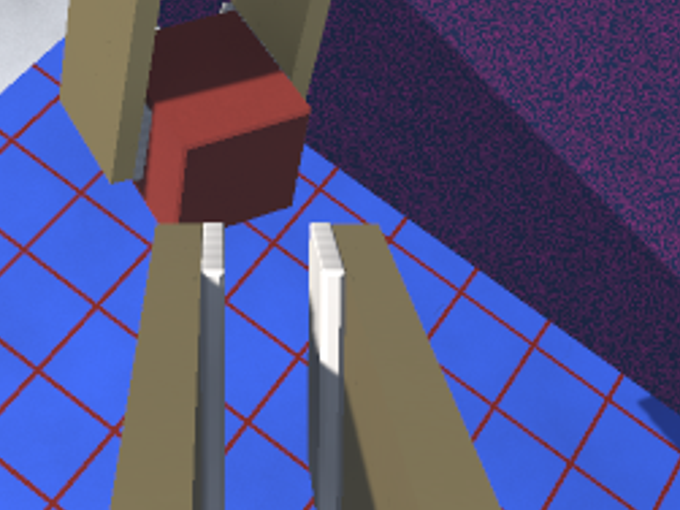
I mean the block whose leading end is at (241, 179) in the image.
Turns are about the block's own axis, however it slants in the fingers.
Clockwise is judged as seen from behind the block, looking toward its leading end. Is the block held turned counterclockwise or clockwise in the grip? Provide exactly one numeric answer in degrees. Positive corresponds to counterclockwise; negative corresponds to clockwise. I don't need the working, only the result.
-3

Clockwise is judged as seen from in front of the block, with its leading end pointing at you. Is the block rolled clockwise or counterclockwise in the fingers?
Counterclockwise
